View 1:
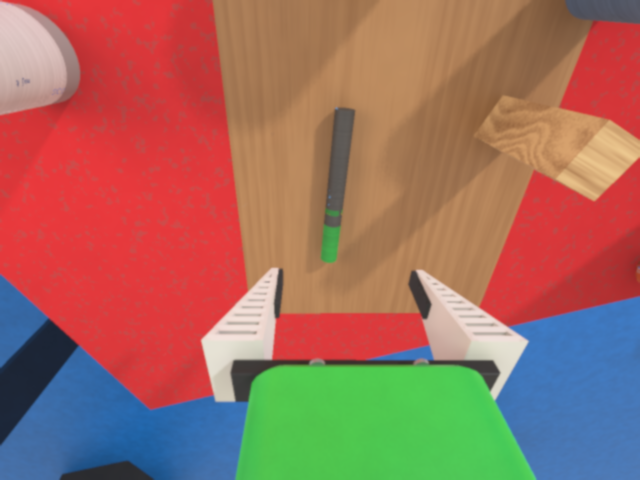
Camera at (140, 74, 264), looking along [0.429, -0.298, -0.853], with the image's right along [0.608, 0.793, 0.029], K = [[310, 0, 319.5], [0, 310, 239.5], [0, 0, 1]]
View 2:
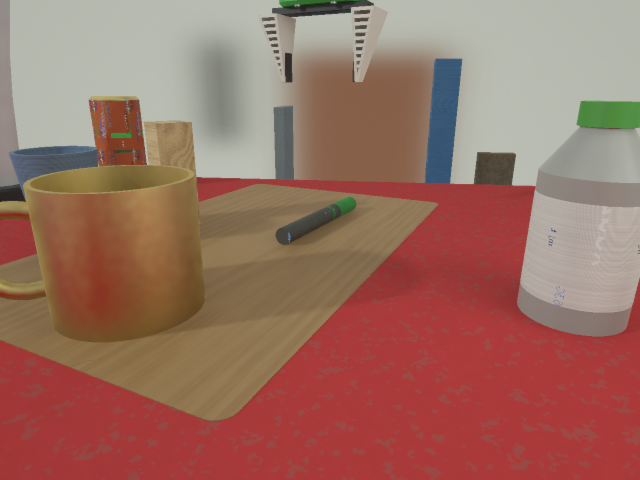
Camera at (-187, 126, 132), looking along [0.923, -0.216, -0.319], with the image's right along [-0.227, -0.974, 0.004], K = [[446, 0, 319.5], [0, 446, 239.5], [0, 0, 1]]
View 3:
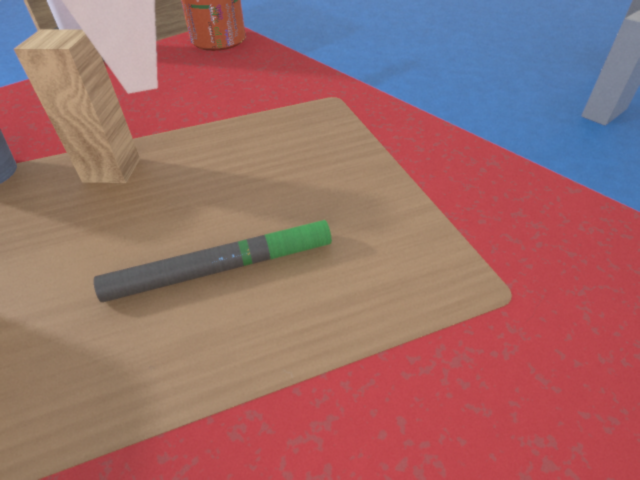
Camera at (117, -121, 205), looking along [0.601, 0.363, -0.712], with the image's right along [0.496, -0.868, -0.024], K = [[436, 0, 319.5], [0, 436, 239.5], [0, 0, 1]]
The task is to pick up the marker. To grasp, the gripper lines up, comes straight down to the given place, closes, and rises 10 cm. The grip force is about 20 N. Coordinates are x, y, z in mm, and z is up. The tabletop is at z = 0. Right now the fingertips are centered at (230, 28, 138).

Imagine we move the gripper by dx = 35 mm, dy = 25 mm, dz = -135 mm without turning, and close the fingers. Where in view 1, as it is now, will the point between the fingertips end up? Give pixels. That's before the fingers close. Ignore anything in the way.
(376, 193)

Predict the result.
A finger hits the marker on the way in.

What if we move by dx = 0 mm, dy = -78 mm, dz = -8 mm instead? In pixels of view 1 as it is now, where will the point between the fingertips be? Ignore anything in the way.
(240, 331)

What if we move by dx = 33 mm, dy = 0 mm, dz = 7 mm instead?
(383, 322)
